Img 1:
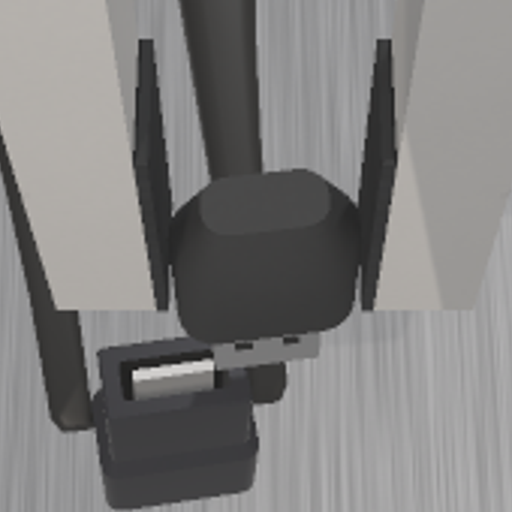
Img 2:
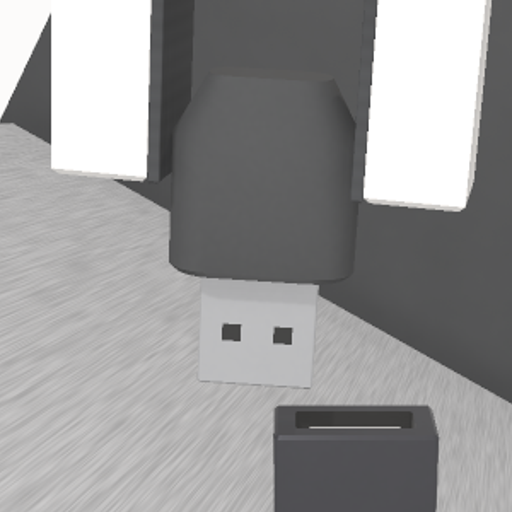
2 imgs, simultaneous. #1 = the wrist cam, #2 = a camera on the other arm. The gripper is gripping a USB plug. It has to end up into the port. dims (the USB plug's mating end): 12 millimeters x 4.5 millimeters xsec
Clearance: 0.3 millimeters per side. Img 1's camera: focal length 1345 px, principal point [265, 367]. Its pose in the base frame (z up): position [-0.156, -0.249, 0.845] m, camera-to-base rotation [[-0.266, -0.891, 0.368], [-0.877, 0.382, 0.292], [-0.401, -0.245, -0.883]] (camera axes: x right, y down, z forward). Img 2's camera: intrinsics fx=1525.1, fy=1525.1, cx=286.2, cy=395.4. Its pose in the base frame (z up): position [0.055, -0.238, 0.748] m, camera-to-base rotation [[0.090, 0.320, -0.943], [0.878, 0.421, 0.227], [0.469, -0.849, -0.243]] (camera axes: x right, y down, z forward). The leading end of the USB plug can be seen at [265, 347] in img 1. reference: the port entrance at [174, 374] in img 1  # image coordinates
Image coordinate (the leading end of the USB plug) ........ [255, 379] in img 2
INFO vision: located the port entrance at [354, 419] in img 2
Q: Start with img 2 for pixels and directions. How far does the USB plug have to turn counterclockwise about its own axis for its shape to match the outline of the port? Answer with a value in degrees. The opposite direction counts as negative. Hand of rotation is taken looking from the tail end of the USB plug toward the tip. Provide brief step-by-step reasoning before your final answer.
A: Across its tip, its midline runs from [198, 375] to [312, 382]
Matched to the port, that would run from [198, 376] to [312, 382]
So it's rolled about 2° clockwise
Answer: 2
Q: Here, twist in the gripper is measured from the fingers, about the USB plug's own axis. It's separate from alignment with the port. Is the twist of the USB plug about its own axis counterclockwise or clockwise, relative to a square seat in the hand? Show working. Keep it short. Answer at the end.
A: Across its tip, its midline runs from [198, 375] to [312, 382]
Square in the fingers, that would run from [200, 372] to [311, 385]
So it's rolled about 8° counterclockwise
Answer: counterclockwise
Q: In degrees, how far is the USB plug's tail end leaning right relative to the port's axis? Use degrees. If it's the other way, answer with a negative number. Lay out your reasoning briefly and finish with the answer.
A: Tip at [255, 379]
30 mm back along its center line: [270, 92]
If it were straight, that would be at [253, 92]
The difference has a component of 17.0 px right
At about 10.15 px/mm, that's 17.0 / 10.15 = 1.7 mm
Its tail end leans asin(1.7 / 30) = 3° that way, so its tip points left
Answer: 3
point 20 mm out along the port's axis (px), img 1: [173, 294]
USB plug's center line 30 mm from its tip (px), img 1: [265, 211]
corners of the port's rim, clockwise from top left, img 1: [117, 362], [224, 347], [231, 386], [123, 401]
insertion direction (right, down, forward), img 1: [-0.06, 0.42, 0.91]
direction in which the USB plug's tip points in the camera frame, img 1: [0.00, 0.41, 0.91]
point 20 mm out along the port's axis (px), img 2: [357, 236]
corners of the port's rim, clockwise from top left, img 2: [294, 411], [412, 411], [416, 428], [295, 428]
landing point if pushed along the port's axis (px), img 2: [255, 418]
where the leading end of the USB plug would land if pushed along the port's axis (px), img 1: [262, 363]
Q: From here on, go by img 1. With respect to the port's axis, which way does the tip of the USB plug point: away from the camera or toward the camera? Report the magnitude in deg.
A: away, 1°
